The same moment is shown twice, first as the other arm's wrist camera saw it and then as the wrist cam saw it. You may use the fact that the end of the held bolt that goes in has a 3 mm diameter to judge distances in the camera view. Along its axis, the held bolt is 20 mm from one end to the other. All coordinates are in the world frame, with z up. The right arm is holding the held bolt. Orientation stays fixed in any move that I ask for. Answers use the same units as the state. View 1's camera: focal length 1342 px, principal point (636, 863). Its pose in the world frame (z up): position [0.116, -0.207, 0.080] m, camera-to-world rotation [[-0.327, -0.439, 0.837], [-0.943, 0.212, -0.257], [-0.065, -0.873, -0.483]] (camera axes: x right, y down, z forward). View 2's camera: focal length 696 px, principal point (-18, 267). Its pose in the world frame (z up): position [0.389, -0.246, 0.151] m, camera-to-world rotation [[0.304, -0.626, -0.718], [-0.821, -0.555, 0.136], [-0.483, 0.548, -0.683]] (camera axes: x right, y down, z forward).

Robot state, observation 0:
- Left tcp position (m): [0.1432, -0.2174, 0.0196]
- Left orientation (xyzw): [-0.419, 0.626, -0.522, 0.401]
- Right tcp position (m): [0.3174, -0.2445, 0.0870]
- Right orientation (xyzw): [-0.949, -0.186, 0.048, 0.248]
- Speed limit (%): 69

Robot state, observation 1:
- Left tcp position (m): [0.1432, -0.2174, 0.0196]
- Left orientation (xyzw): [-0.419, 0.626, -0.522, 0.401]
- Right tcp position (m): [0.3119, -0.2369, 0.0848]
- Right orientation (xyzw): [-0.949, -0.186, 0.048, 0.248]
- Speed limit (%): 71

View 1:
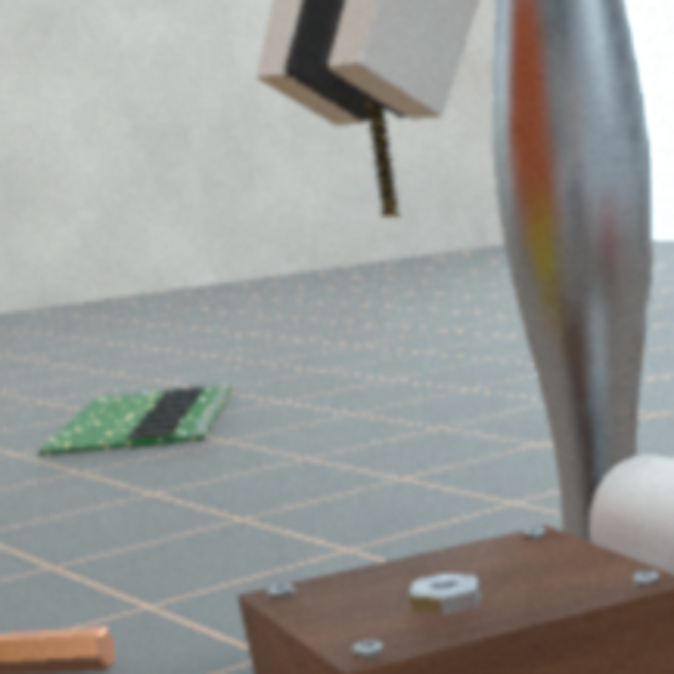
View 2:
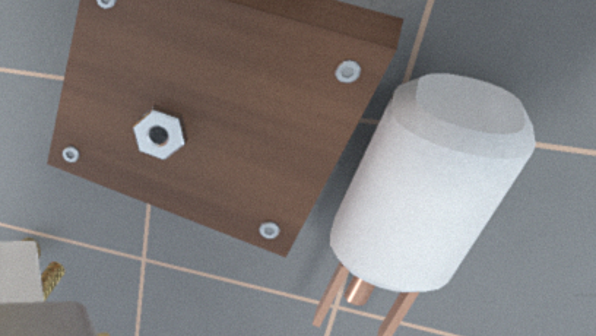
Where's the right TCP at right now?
[0.3119, -0.2369, 0.0848]
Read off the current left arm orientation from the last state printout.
[-0.419, 0.626, -0.522, 0.401]
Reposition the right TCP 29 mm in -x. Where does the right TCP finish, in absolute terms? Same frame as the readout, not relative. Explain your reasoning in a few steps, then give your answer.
Now at [0.3119, -0.2369, 0.0848]
Move by [-0.0290, 0.0000, 0.0000]
x: 0.3119 - 0.0290 = 0.2829
y: -0.2369 + 0.0000 = -0.2369
z: 0.0848 + 0.0000 = 0.0848
Answer: [0.2829, -0.2369, 0.0848]
